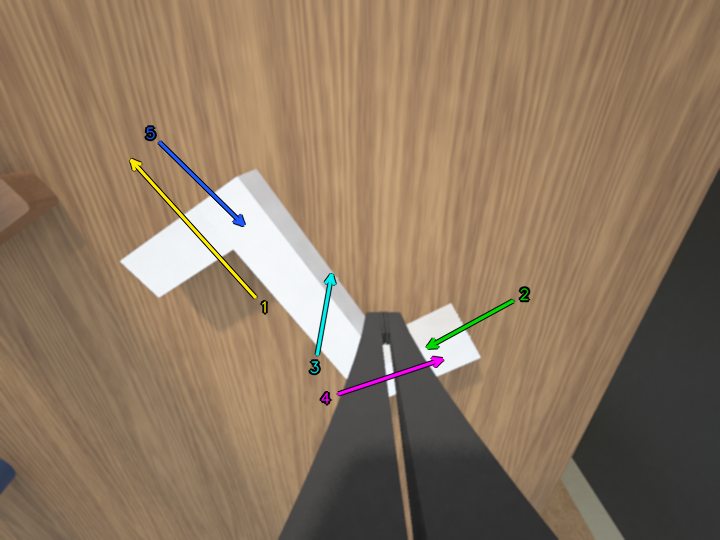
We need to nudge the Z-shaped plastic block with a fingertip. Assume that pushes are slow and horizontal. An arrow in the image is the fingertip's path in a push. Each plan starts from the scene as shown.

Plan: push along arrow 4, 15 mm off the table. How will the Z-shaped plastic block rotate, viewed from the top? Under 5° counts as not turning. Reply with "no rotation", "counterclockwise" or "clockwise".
counterclockwise

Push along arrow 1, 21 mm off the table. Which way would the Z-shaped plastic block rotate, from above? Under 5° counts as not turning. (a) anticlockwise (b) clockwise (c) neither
b

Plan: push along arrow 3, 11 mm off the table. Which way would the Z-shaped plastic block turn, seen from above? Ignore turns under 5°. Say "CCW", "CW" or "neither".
CCW
